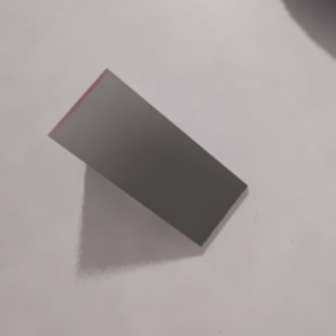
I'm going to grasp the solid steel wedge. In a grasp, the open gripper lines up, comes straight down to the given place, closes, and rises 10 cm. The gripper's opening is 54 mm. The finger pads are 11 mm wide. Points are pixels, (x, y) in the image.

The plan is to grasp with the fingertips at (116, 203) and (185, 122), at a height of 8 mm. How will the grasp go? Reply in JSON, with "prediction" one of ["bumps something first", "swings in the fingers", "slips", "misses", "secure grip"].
{"prediction": "secure grip"}
